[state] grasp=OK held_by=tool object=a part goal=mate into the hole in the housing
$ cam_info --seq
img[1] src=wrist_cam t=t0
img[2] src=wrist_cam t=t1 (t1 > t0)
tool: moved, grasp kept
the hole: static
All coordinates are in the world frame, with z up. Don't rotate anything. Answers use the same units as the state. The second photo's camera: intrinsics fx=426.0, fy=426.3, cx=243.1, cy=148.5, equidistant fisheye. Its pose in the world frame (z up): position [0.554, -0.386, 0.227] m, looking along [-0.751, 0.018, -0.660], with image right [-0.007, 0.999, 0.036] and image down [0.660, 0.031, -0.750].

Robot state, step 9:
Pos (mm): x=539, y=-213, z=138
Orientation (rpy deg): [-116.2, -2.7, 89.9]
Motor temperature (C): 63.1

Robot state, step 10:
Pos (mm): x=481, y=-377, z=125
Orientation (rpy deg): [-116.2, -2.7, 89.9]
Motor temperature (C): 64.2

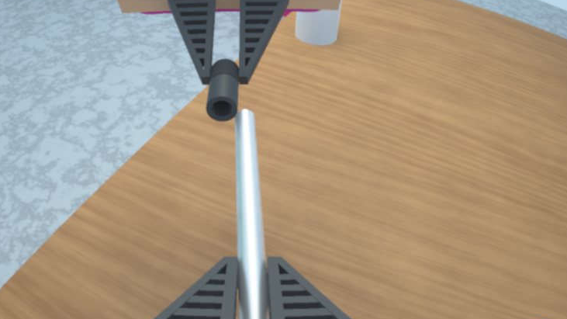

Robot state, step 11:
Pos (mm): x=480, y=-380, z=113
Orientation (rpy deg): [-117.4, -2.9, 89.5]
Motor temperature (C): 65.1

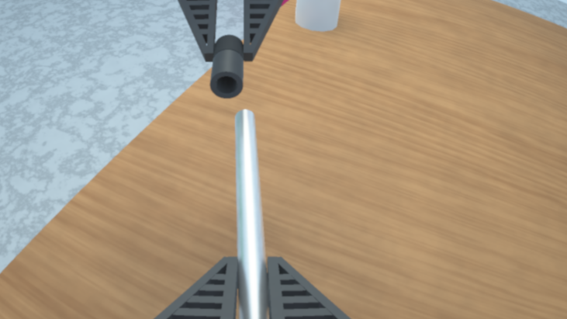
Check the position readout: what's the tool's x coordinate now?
480
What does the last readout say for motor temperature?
65.1 C
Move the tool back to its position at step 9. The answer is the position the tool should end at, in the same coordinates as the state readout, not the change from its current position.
x=539, y=-213, z=138
